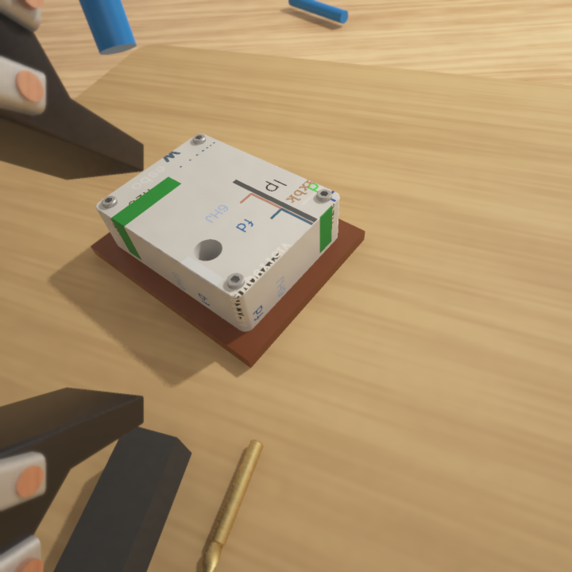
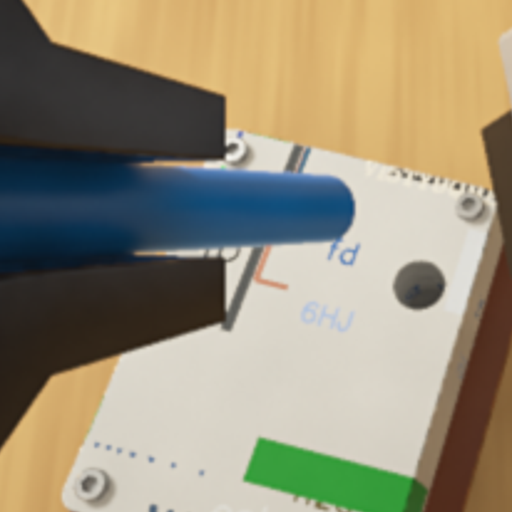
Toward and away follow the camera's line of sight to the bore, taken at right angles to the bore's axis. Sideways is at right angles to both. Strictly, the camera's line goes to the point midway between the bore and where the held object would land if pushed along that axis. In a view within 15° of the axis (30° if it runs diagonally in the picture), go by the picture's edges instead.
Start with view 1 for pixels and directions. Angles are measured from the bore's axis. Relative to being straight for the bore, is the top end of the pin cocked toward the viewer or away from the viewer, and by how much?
Away from the viewer, 29°
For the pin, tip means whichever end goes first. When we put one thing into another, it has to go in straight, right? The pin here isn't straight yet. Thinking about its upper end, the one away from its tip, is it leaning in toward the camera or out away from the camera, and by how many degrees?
Out away from the camera, 29 degrees.
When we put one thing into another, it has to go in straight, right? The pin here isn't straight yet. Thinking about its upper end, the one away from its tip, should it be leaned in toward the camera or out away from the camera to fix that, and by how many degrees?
In toward the camera, 29 degrees.
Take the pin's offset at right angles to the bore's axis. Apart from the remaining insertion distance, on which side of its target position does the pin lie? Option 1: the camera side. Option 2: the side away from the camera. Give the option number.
2
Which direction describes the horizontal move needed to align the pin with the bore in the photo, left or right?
Right
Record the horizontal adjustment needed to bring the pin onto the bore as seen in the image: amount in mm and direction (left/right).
5.3 mm right
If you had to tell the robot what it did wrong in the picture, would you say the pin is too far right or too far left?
I'd say it's too far left.
